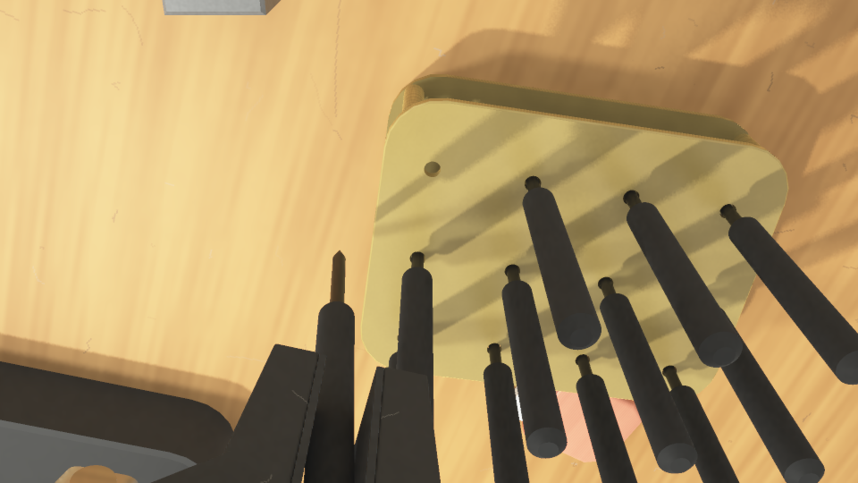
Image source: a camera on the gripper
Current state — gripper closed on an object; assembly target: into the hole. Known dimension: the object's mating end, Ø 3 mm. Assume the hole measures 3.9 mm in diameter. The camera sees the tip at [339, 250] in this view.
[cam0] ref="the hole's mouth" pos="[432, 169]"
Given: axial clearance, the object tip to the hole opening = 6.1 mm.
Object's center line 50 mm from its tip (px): [333, 372]
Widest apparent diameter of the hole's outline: 17 px
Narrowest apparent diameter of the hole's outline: 16 px
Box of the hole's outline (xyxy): [424, 161, 440, 177]
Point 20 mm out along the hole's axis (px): [432, 205]
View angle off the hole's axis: 22°
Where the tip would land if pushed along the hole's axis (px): [342, 239]
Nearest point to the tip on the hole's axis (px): [432, 179]

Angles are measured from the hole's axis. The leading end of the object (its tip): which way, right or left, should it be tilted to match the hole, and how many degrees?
Right, 5°

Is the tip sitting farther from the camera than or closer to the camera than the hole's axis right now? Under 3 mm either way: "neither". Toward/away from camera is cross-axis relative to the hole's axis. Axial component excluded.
Farther

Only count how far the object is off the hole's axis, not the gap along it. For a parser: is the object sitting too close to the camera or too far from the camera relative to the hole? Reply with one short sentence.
It is too far from the camera.

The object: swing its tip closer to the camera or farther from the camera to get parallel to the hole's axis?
Closer

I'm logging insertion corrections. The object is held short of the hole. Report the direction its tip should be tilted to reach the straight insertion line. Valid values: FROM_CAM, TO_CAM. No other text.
TO_CAM
